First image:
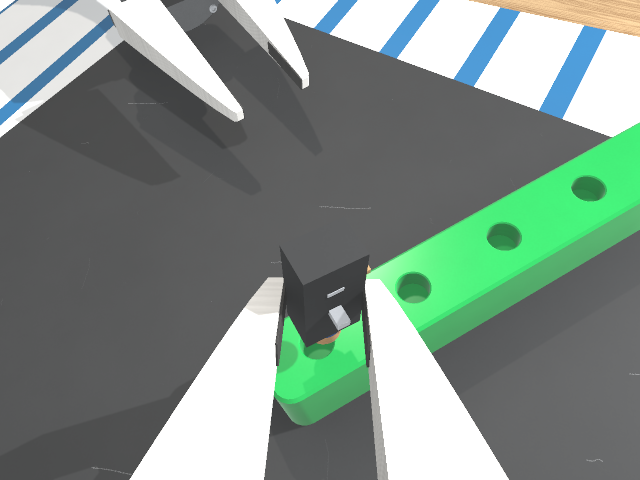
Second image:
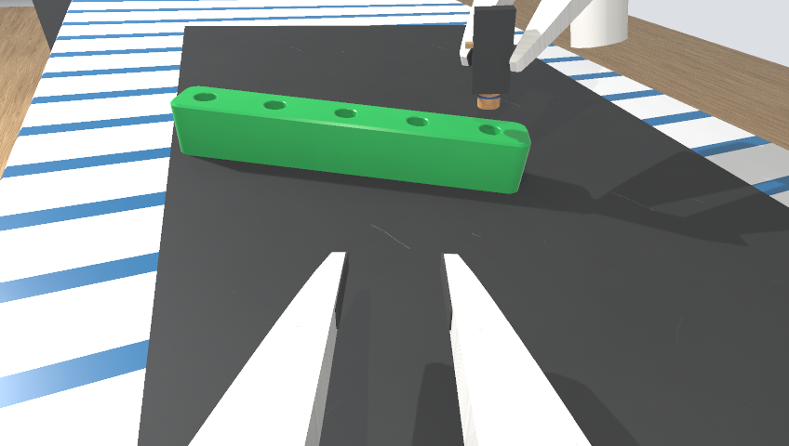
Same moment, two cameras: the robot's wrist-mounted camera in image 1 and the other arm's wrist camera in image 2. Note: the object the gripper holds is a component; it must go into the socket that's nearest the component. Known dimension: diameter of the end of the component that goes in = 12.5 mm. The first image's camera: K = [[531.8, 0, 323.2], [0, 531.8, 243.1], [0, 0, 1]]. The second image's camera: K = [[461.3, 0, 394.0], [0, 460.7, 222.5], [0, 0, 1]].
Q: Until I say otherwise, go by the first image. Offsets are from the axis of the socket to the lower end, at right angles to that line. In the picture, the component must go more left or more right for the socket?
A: More left
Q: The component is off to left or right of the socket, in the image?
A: Right
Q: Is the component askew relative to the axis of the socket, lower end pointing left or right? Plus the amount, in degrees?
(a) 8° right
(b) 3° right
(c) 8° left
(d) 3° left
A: c
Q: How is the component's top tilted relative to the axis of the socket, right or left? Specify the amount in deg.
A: right, 8°
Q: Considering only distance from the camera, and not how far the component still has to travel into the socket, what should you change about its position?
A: Move it farther from the camera
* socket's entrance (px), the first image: [316, 342]
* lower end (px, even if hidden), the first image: [323, 328]
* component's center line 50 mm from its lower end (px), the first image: [324, 251]
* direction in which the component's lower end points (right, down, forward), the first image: [-0.01, 0.55, 0.84]
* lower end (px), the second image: [488, 106]
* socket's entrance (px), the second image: [490, 129]
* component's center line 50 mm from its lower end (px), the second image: [494, 9]
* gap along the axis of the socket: 12.9 mm
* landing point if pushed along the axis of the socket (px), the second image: [483, 127]
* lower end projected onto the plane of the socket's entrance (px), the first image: [327, 342]
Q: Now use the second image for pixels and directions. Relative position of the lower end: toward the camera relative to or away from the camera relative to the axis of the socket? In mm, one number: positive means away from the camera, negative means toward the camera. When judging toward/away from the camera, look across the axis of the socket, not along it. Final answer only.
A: 1.7
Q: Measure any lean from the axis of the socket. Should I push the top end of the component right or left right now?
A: Right
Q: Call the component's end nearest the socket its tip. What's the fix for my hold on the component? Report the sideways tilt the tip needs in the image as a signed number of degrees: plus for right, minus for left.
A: -8°
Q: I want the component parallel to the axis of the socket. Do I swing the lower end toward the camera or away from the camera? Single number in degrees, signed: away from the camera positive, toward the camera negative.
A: 2
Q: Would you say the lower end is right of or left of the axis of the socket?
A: left
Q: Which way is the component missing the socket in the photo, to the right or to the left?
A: It's missing it to the left.
